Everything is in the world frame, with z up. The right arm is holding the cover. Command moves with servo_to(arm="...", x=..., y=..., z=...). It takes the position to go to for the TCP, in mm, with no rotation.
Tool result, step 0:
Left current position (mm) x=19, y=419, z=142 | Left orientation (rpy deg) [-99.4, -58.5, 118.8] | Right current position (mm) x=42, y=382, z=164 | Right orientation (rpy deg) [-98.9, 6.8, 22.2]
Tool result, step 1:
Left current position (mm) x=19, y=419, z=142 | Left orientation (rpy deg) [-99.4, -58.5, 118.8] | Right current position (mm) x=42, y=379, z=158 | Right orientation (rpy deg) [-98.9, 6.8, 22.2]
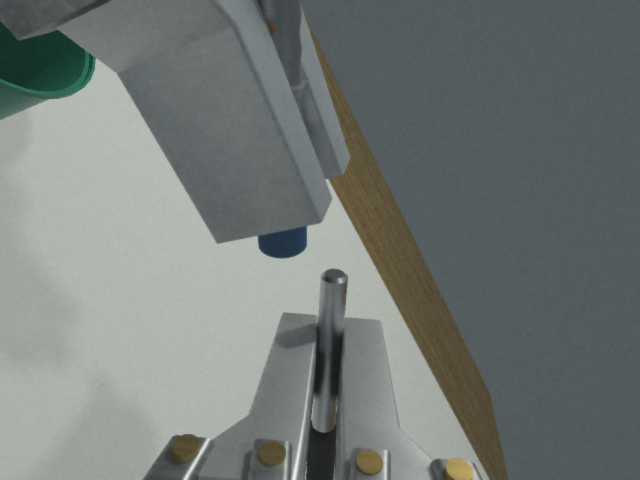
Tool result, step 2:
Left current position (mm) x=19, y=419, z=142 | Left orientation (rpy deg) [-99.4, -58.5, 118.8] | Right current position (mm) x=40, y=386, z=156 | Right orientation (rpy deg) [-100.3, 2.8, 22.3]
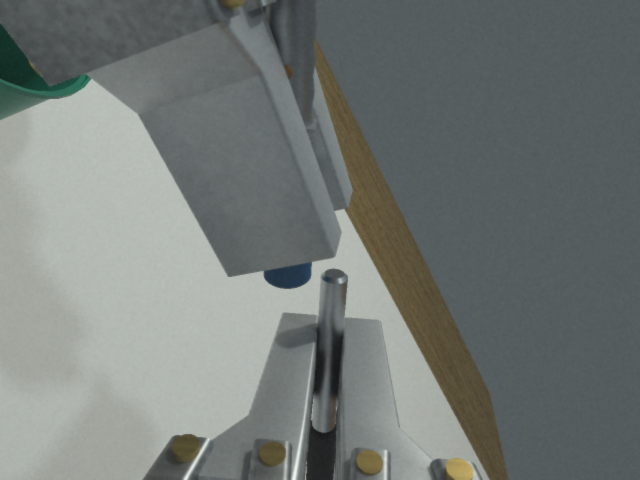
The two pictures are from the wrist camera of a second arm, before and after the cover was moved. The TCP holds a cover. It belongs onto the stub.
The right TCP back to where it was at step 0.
servo_to(arm="right", x=42, y=382, z=164)
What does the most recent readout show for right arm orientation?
[-100.3, 2.8, 22.3]
